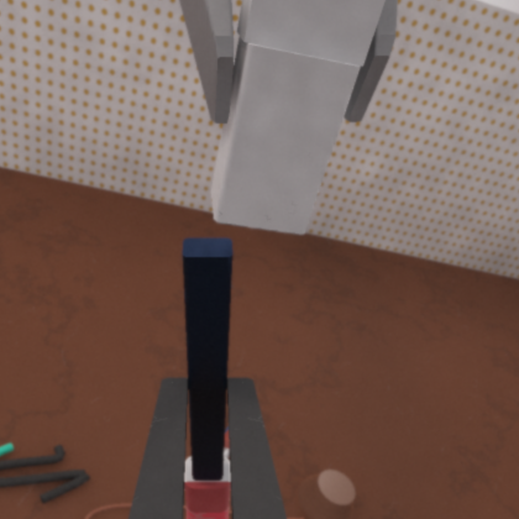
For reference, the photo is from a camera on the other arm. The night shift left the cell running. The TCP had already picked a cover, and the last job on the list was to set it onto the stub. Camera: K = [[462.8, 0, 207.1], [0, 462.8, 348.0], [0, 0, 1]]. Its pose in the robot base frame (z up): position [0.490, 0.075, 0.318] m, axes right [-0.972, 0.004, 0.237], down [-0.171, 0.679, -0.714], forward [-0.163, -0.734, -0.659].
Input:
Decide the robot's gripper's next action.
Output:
Tilt the cover's back end 10° left and 4° toward the camera, pivoting on its leading end. Roll it 2° clockwise, as seen from its back end. Shift the cover 8 mm left and 5 mm toward the camera. Then push it straight on.
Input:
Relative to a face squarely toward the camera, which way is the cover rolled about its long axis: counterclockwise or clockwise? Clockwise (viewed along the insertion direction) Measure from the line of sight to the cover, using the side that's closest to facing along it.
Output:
Counterclockwise
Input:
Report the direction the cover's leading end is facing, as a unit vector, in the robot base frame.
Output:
[-0.07, 0.05, -1.00]
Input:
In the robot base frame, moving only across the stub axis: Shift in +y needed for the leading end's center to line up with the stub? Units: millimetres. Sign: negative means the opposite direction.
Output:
4
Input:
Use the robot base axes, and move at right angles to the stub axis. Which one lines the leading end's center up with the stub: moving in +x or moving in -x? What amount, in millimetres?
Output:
+x, 8 mm
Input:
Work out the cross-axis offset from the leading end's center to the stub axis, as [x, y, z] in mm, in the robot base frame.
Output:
[8.2, 4.4, -2.0]
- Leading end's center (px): (255, 212)
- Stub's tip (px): (207, 247)
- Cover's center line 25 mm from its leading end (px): (297, 46)
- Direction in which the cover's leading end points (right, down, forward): [-0.17, 0.75, 0.63]
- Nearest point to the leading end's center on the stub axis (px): (207, 225)
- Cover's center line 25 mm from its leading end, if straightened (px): (268, 45)
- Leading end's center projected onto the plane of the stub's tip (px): (253, 234)
